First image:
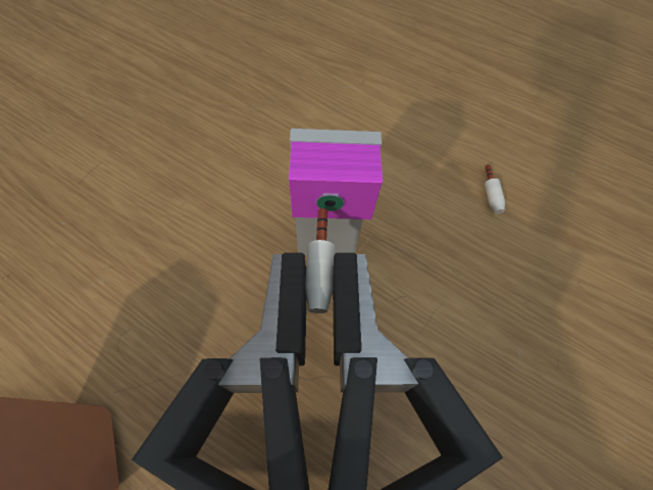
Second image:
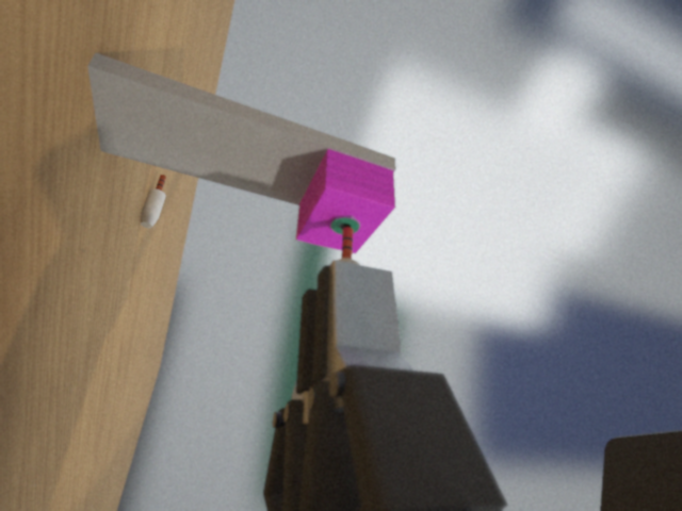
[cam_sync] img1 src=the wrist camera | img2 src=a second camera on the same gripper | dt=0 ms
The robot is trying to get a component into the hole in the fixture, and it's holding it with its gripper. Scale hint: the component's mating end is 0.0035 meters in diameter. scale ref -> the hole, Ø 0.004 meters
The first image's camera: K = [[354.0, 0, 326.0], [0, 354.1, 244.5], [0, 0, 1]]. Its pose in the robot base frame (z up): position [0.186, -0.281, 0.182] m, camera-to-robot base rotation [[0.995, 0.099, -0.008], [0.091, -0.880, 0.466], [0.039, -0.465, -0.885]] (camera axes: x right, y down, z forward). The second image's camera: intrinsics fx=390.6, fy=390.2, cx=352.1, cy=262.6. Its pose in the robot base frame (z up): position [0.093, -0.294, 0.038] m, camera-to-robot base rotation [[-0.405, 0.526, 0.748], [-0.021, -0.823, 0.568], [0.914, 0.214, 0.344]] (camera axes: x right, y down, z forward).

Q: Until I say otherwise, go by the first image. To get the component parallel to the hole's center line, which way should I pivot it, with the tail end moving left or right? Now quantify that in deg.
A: Right, 1°
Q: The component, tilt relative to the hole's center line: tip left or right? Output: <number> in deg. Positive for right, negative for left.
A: 1
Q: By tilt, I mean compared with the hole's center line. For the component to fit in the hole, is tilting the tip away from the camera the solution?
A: Yes
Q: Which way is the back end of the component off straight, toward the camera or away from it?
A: Away from the camera, by 2°.
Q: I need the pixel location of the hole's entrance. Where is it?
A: (330, 203)
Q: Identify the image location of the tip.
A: (322, 210)
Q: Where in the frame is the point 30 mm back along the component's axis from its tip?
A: (318, 292)
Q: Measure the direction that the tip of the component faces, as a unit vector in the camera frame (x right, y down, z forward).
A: [0.04, -0.90, 0.43]
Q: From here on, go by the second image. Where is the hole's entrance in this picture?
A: (345, 226)
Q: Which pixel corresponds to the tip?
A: (348, 229)
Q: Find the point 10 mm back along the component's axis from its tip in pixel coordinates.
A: (346, 255)
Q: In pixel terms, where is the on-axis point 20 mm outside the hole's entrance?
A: (343, 279)
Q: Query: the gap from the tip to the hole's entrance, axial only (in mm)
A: 3 mm
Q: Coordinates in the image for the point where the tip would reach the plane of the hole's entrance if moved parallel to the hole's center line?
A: (348, 222)
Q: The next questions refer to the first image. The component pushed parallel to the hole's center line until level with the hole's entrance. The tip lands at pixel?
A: (323, 203)
